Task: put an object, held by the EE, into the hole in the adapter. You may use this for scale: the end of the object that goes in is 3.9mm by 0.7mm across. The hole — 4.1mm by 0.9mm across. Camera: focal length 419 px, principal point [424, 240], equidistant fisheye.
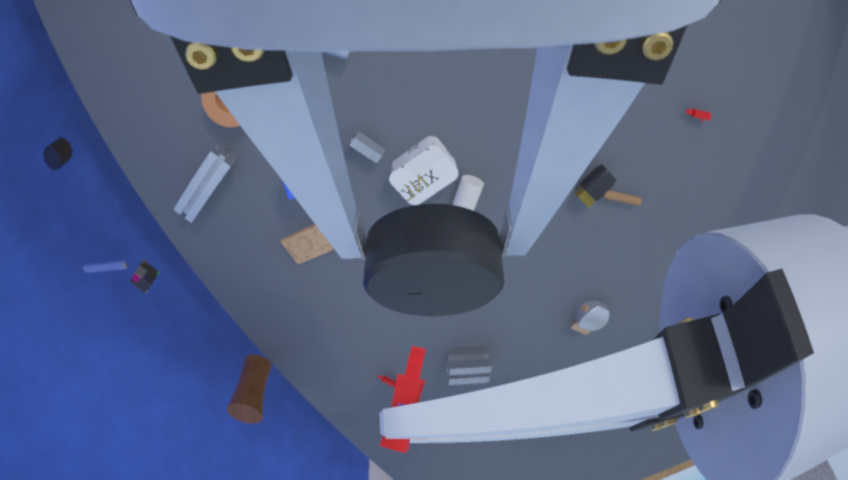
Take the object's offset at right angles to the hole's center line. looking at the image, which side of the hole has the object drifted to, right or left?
right

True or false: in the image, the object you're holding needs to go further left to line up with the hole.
True

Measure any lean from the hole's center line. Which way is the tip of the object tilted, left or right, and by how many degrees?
Right, 13 degrees

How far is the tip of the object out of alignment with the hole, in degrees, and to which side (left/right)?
13 degrees, right

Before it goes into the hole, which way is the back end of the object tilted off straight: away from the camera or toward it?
The back end is tilted 13° away from the camera.
